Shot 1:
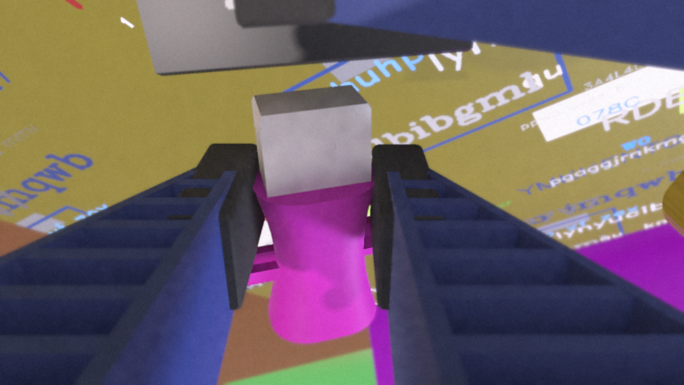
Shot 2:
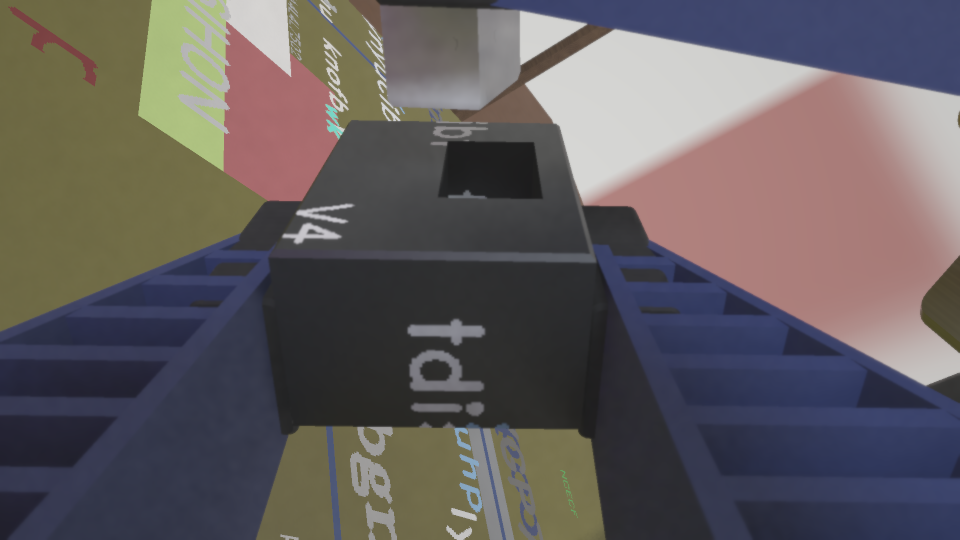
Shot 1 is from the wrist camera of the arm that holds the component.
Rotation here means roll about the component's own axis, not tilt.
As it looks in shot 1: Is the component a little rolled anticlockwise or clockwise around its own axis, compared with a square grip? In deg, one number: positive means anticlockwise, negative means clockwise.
15
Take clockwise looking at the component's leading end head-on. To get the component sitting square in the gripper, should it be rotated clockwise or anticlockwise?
Clockwise
